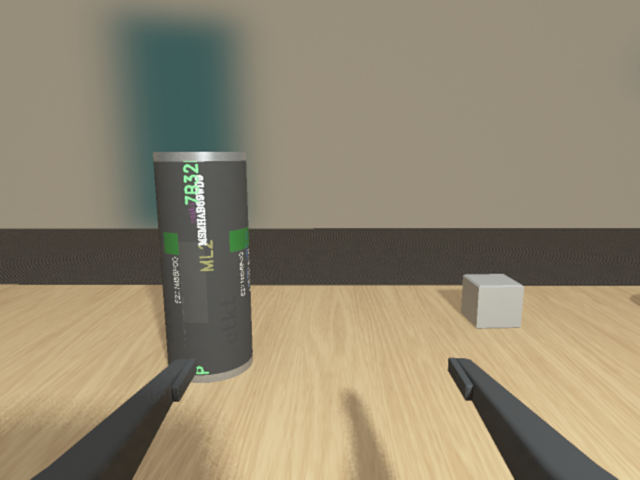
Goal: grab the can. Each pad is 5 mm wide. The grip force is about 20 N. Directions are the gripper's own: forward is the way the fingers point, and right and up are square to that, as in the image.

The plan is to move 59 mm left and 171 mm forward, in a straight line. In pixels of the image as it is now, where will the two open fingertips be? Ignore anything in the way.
(179, 251) and (293, 251)

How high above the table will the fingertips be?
67 mm

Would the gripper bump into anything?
Yes
